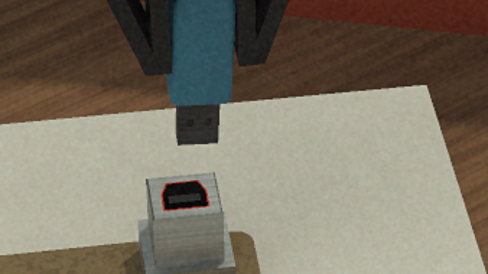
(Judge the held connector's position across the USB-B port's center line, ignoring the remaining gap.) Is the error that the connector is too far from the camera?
No
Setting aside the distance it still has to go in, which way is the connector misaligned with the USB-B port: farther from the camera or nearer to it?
Nearer
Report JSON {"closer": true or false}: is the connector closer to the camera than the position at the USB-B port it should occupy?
{"closer": true}
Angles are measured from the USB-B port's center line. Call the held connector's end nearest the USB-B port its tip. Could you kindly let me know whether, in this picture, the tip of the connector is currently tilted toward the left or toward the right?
The tip is tilted toward the left.
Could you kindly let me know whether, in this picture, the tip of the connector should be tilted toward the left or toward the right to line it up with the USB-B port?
The tip should be tilted toward the right.
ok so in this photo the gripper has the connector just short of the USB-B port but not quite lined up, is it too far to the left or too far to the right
too far to the right
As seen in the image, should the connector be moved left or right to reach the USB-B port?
Left
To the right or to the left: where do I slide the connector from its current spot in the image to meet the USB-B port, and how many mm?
To the left, 2.7 mm
